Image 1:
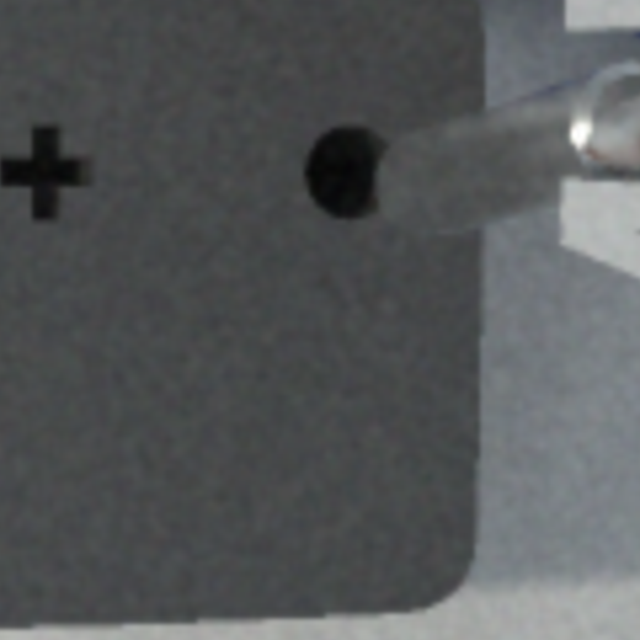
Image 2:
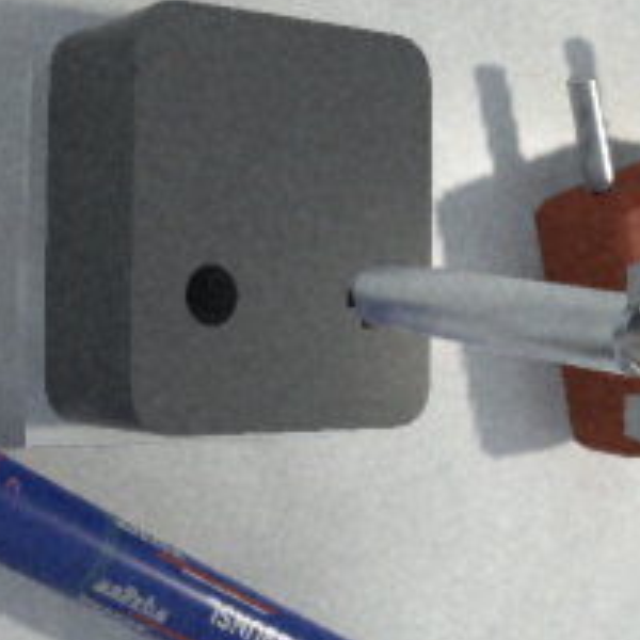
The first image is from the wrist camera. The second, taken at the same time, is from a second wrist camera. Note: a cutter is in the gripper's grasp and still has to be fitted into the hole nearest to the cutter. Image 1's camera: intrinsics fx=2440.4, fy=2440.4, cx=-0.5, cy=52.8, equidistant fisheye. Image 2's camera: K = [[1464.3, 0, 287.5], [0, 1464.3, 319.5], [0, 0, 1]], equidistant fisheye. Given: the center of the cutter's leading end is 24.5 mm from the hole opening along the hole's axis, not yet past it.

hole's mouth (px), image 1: (351, 172)
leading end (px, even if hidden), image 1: (422, 185)
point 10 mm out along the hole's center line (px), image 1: (393, 177)
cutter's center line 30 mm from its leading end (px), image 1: (611, 134)
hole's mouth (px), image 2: (211, 295)
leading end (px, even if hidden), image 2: (376, 292)
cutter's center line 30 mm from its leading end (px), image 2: (612, 331)
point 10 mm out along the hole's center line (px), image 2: (265, 293)
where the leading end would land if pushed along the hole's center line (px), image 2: (232, 296)
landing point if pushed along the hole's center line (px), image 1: (314, 171)
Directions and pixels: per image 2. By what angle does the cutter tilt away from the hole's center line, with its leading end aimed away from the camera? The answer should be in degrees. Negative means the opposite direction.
0
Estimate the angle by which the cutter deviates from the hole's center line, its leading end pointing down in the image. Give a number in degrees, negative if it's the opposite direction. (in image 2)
-7
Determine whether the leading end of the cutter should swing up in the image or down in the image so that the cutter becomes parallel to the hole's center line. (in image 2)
down
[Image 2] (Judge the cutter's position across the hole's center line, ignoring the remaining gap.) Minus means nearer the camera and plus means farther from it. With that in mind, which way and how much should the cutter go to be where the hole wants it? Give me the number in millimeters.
-3 mm
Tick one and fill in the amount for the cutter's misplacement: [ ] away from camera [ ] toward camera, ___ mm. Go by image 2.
Away from camera, 3 mm
